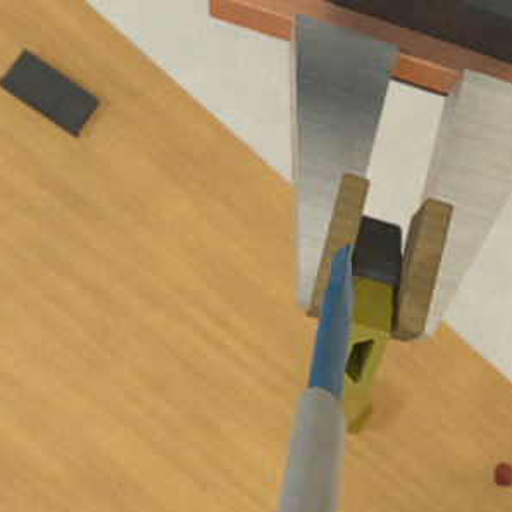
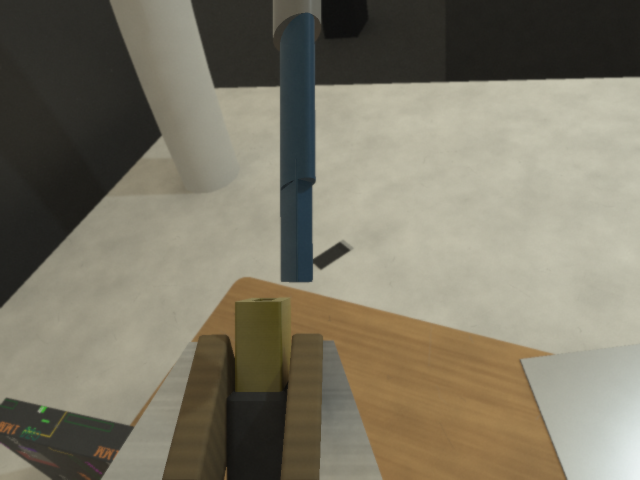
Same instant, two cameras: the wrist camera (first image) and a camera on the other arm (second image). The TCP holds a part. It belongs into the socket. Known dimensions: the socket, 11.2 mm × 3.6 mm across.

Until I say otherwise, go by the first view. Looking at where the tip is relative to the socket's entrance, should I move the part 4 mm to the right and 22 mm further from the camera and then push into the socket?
Not yet. Roll the part 19.9 deg clockwise, as seen from its rear end. Then make that move, and guide it straight in.
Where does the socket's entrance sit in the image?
(357, 359)
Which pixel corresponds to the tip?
(343, 269)
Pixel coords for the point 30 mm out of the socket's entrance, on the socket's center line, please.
(346, 474)
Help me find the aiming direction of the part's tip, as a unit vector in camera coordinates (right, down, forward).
[0.05, -0.67, 0.74]
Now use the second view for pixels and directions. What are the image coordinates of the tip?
(297, 282)
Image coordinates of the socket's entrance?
(264, 299)
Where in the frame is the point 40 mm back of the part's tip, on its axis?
(296, 26)
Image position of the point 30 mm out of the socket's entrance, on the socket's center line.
(263, 147)
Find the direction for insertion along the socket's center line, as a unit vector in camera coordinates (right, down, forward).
[0.02, 1.00, -0.08]
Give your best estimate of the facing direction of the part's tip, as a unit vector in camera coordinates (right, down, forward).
[0.01, 1.00, -0.08]
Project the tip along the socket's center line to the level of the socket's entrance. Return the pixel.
(297, 305)
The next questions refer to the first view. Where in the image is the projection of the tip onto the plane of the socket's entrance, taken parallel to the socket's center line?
(344, 259)
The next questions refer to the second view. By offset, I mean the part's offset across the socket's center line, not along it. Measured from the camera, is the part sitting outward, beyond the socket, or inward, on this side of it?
Inward
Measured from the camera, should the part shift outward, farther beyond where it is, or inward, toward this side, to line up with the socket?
Outward
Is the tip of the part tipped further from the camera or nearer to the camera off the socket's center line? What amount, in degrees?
further, 0.1 deg
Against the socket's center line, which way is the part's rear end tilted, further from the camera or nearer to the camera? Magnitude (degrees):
nearer, 0.1 deg
